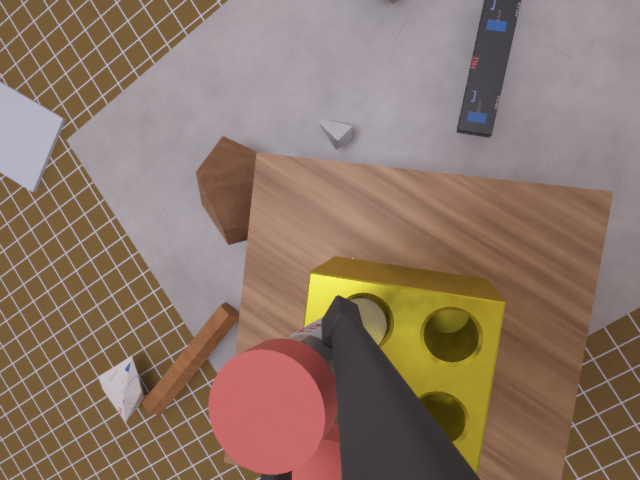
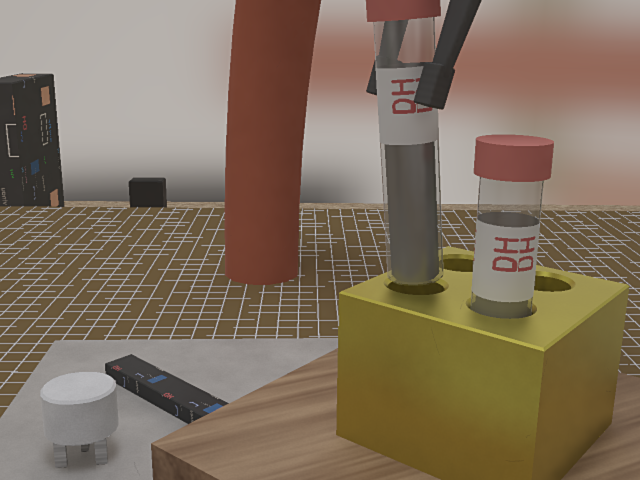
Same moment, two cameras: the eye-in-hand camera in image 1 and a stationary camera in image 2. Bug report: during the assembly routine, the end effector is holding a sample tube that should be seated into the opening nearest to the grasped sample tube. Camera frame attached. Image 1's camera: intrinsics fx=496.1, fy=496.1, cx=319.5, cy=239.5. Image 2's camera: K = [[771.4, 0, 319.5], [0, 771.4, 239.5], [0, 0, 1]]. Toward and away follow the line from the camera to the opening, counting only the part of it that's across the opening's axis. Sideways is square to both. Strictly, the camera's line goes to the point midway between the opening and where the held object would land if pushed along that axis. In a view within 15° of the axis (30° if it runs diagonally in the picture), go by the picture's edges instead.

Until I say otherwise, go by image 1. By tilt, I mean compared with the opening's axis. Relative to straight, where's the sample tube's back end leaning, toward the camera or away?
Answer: It's leaning toward the camera.

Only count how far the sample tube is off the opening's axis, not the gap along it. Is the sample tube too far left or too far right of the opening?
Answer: left

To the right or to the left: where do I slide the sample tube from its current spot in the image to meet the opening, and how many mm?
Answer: To the right, 0.8 mm

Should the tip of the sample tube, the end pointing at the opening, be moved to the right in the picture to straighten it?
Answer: No
